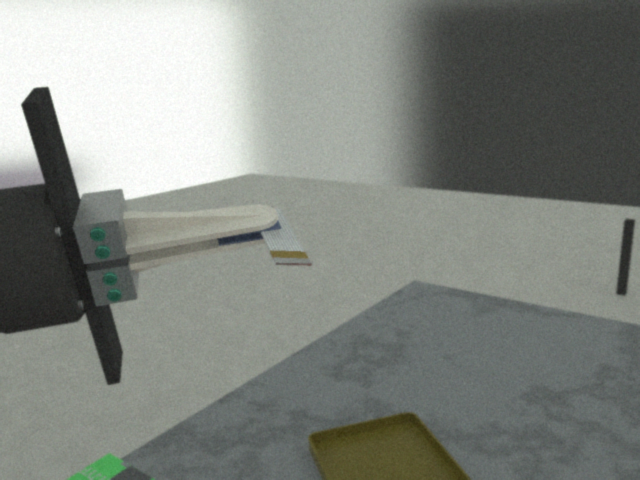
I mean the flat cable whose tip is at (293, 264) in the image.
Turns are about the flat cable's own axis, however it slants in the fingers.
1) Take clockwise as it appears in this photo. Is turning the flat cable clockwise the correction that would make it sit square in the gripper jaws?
no
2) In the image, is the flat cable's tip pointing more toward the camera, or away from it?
toward
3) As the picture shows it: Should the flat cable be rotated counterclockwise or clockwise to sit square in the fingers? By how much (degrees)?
counterclockwise, 14°
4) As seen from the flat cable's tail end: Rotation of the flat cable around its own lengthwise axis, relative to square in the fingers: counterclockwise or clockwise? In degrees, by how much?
counterclockwise, 14°
